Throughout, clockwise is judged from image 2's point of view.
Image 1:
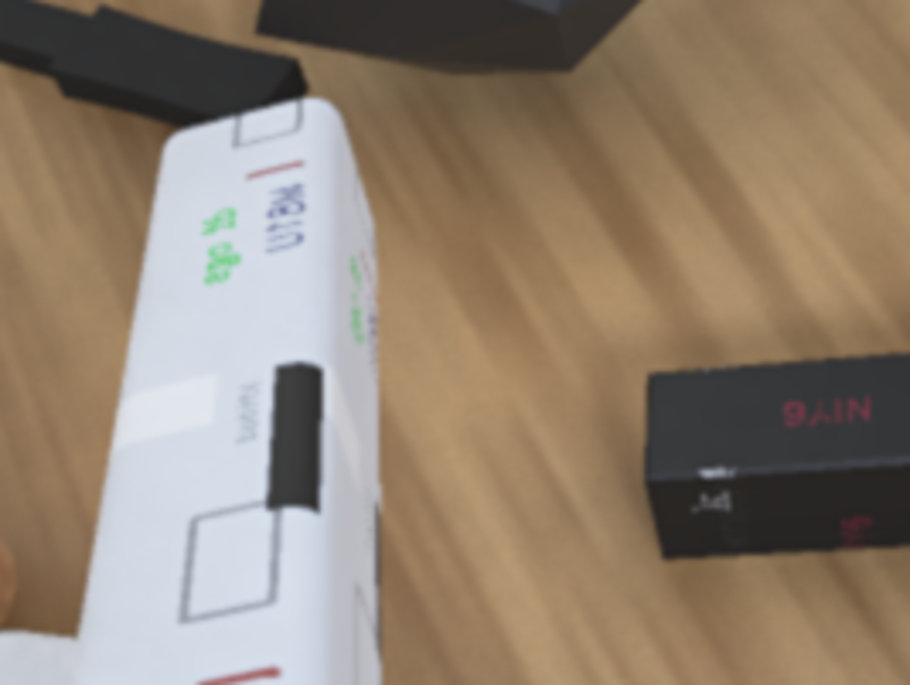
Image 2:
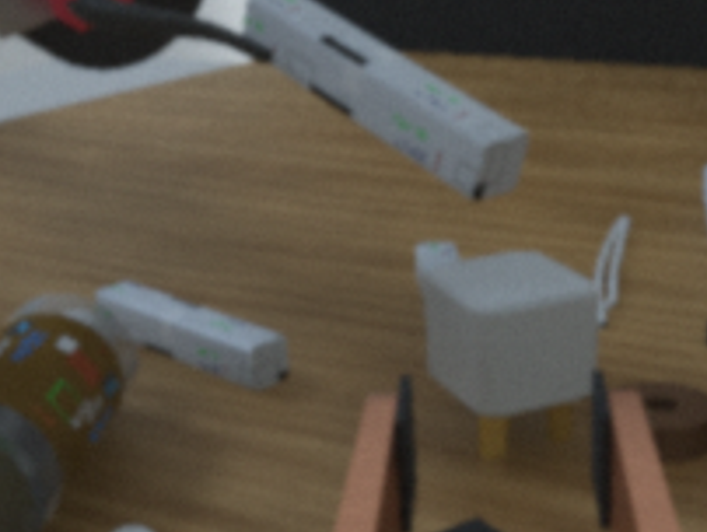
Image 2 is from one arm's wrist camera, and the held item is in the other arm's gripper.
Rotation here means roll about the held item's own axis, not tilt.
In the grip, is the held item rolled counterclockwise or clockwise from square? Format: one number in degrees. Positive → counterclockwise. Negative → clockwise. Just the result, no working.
-16
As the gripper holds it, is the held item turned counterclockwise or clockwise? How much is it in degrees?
16 deg clockwise
